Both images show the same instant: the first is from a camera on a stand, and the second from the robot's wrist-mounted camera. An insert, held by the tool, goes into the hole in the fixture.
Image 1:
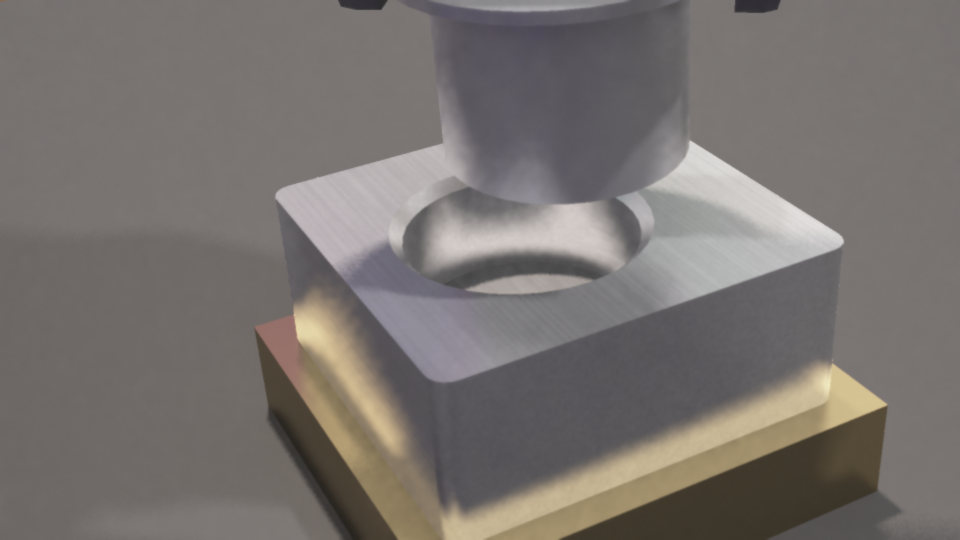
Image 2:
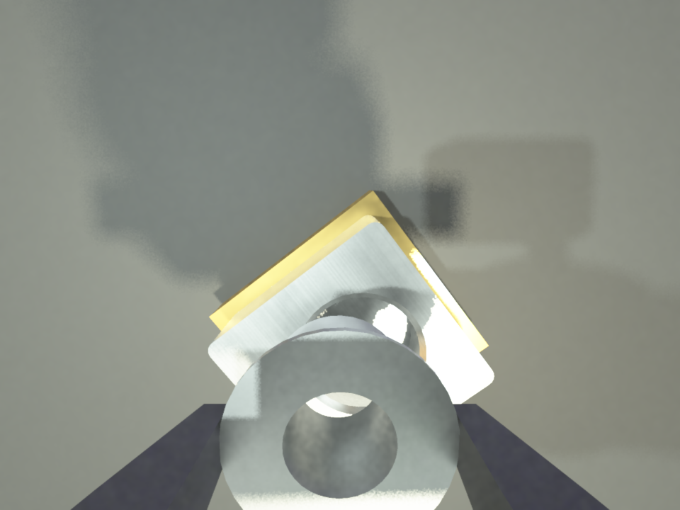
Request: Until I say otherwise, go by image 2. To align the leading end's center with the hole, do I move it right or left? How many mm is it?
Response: right, 8 mm
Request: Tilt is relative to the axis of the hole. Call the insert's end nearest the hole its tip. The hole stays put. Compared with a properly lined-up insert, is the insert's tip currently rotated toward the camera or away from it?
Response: The tip is rotated 2° away from the camera.
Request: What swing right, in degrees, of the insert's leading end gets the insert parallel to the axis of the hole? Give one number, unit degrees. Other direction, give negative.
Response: 1
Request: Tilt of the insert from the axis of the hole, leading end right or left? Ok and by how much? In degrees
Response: left, 1°
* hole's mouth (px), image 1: (520, 223)
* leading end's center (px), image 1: (566, 142)
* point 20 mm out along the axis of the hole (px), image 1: (515, 111)
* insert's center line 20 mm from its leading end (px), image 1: (559, 24)
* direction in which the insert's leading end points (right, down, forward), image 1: [0.08, 0.84, 0.54]
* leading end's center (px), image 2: (338, 378)
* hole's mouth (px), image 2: (361, 355)
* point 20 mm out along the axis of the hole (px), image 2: (365, 385)
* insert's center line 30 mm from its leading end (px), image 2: (339, 439)
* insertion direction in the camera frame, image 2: [0.00, -0.17, 0.98]
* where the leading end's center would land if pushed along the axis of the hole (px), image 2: (338, 357)
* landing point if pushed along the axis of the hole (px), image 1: (568, 223)
